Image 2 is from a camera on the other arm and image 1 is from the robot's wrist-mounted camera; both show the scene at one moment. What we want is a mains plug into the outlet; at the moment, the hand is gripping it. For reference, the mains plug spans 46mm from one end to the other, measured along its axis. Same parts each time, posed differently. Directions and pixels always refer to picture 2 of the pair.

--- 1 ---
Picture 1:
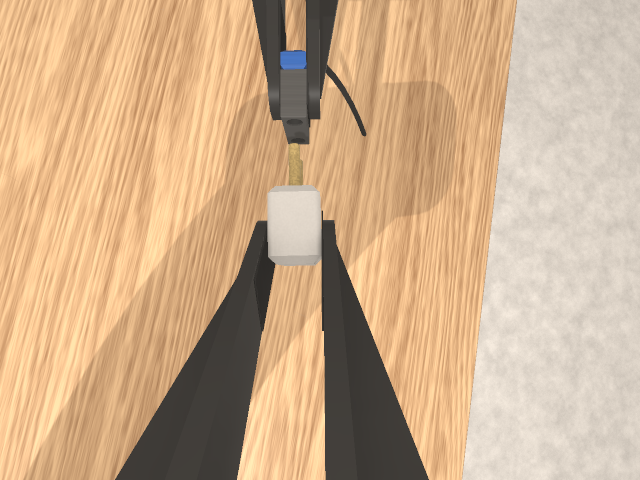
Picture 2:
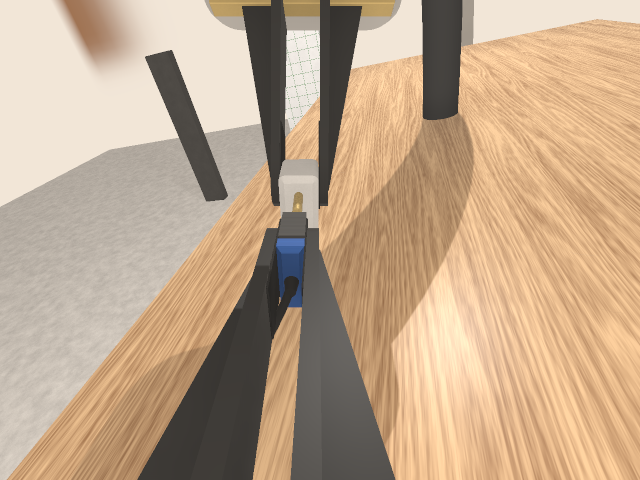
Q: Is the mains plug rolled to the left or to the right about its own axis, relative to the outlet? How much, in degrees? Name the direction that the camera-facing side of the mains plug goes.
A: 0 degrees

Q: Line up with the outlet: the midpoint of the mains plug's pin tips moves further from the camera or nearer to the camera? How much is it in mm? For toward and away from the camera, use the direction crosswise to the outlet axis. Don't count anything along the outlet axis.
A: Nearer, 0.3 mm

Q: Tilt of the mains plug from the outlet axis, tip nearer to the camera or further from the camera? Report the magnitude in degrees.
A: 0 degrees

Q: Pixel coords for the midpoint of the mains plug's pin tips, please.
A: (297, 231)

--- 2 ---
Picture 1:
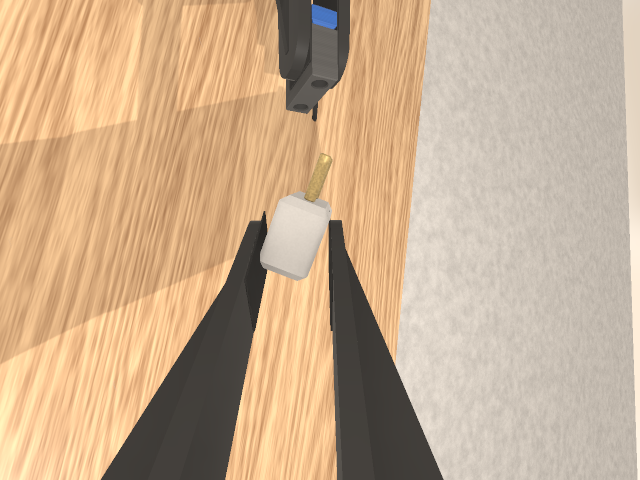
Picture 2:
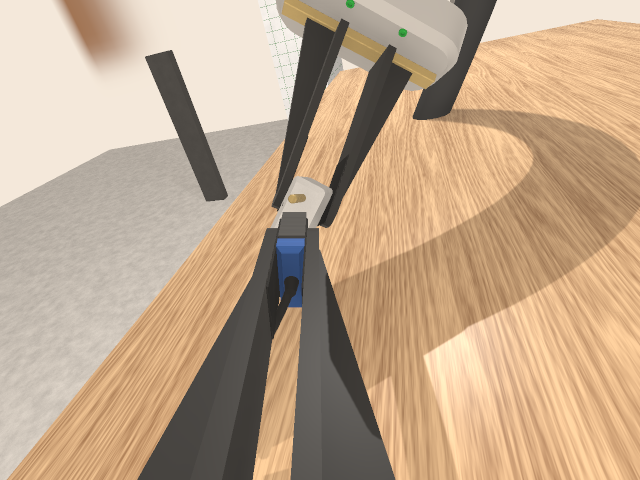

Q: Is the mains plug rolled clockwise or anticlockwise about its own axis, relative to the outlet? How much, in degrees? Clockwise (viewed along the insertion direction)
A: Anticlockwise, 24 degrees

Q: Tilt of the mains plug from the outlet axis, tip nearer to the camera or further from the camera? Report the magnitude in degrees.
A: Nearer, 21 degrees

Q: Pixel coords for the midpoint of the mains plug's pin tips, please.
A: (283, 216)

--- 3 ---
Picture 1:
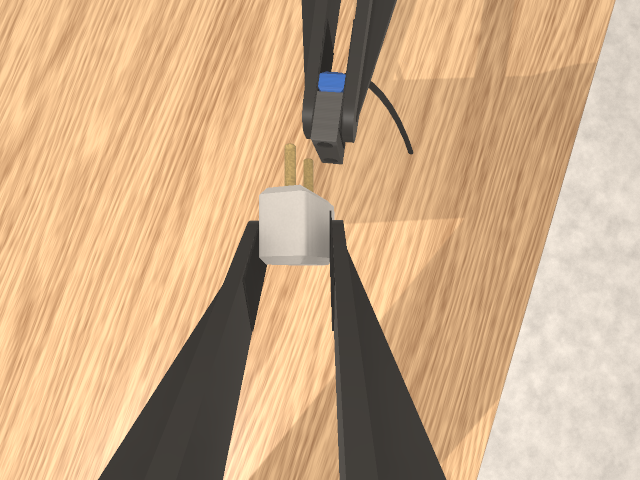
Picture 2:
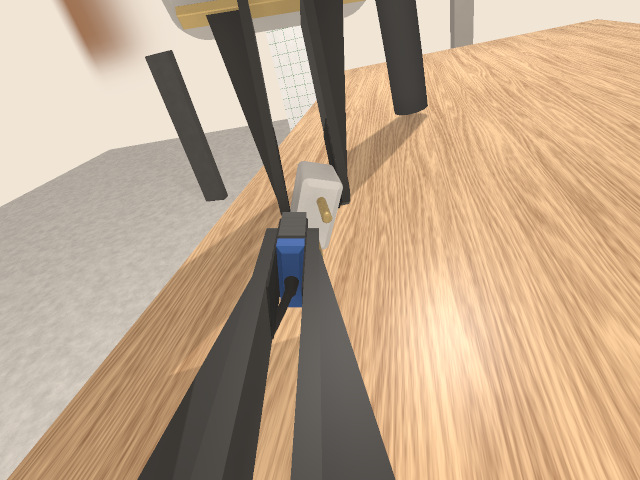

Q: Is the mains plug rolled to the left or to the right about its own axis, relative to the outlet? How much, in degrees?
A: Right, 11 degrees

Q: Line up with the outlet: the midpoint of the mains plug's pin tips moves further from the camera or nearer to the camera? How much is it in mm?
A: Further, 1.4 mm

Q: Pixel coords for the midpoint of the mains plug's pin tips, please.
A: (322, 238)
